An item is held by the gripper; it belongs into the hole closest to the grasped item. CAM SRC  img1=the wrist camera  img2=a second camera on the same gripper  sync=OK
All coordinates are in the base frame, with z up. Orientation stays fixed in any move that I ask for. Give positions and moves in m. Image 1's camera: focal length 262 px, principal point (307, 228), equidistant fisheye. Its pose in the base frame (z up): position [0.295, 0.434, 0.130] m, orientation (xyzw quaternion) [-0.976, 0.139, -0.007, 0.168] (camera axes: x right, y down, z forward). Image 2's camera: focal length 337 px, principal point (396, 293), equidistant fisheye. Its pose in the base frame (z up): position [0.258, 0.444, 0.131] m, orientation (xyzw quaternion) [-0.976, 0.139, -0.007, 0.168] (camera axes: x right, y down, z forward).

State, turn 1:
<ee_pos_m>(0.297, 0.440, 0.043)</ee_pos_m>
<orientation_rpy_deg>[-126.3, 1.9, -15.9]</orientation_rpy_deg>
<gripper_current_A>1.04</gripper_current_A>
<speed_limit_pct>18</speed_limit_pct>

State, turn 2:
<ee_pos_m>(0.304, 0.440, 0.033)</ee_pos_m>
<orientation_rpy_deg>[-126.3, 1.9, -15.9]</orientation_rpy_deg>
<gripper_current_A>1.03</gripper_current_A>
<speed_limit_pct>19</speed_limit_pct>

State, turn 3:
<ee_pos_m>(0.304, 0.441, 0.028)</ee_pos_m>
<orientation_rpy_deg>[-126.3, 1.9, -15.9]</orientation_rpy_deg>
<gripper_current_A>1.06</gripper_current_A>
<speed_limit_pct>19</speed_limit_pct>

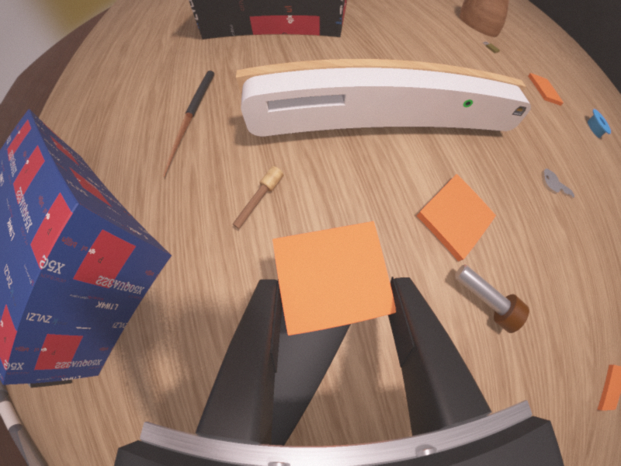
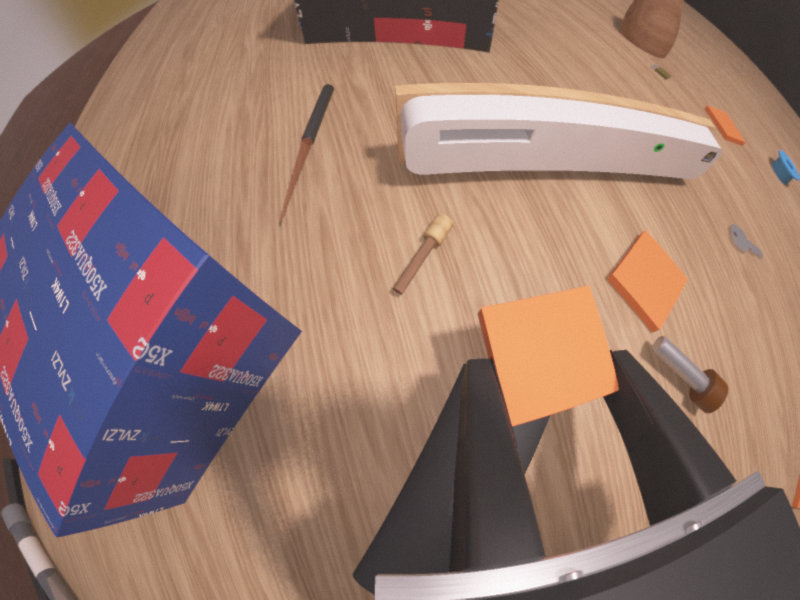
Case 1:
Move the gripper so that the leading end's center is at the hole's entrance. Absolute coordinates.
(0.317, 0.511, 0.028)
